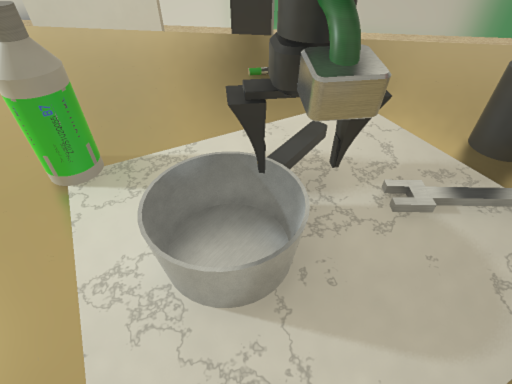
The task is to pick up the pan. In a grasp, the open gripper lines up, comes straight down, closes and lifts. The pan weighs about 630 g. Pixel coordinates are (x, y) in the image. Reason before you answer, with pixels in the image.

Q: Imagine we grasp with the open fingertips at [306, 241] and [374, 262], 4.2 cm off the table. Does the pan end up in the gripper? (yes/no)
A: Way in: a finger hits the pan at [305, 224].
Answer: no
